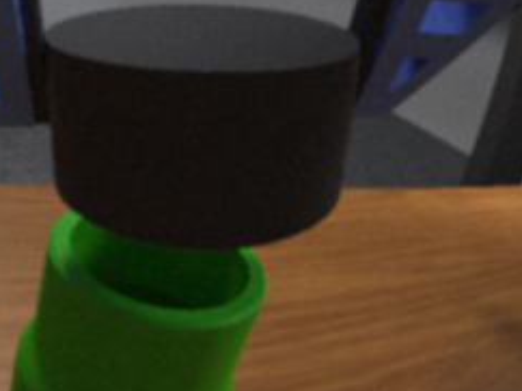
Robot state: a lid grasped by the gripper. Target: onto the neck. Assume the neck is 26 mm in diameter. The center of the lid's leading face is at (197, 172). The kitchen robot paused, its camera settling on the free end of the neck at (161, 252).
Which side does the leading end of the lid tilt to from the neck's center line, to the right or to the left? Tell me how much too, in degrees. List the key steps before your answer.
Leading end at (197, 172)
10 mm back along its center line: (201, 79)
If it were straight, that would be at (221, 80)
The difference has a component of 19.6 px to the left
At about 10.11 px/mm, that's 19.6 / 10.11 = 1.9 mm
Its top leans asin(1.9 / 10) = 11° that way, so its leading end points to the right
So: right, 11°
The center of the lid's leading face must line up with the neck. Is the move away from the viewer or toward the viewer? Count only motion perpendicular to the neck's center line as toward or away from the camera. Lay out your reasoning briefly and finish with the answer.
Leading end at (197, 172), neck at (161, 252)
Gap along the axis ≈ 11.2 mm
Pushed straight on, it lands at (172, 261)
Its miss has a component of 6.0 px toward the viewer
Scale that way ≈ 4.49 px/mm
Offset = 6.0 / 4.49 = 1.3 mm
So: away
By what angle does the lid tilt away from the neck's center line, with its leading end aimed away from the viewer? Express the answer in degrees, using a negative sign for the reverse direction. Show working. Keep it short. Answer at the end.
If it were straight, the lid would be seen about 68° from end-on
It's seen about 64° from end-on
Its top leans 68 - 64 = 4° toward the viewer, so its leading end points away from the viewer
So: 4
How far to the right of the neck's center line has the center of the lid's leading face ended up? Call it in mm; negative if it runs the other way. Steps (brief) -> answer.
Leading end at (197, 172), neck at (161, 252)
Gap along the axis ≈ 11.2 mm
Pushed straight on, it lands at (172, 261)
Its miss has a component of 13.2 px to the right
Scale that way ≈ 8.75 px/mm
Offset = 13.2 / 8.75 = 1.5 mm
So: 1.5
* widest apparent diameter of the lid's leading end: 286 px
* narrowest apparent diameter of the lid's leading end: 130 px
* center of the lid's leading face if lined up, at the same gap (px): (185, 164)
